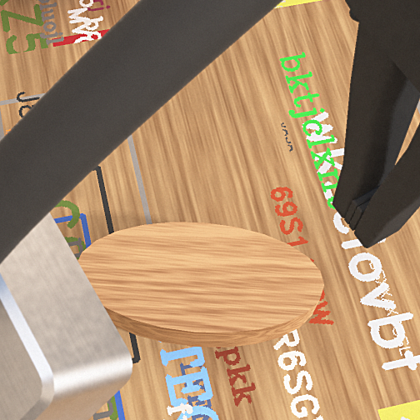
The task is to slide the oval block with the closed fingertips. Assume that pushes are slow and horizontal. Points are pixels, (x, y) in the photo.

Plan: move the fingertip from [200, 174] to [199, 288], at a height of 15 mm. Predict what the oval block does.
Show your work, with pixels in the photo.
In the photo, it goes mostly down.
The center of mass is at [199, 284].
The push's line passes through the center of mass.
Pushing down, through the center of mass, slides it with almost no turn.
Answer: It slides along with almost no turn.
